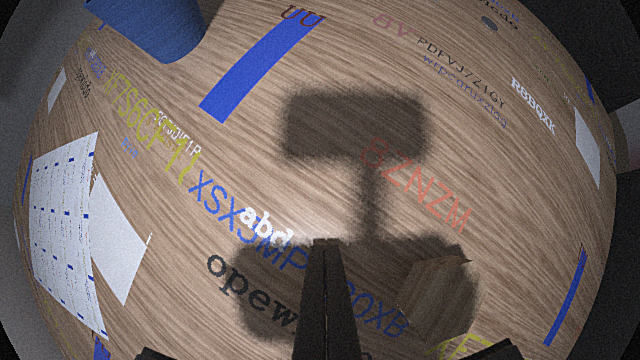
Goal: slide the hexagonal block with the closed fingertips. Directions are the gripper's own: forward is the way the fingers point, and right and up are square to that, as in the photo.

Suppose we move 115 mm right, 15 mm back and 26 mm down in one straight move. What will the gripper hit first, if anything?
The hexagonal block
